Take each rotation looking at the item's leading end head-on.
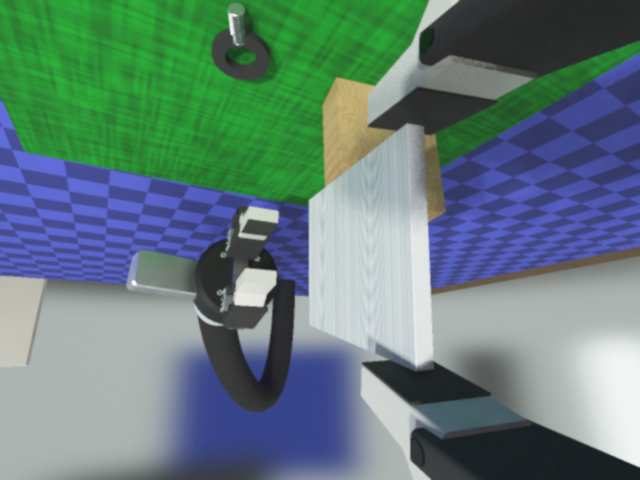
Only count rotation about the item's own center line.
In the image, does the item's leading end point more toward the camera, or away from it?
away
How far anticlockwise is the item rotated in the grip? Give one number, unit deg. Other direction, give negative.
0.1
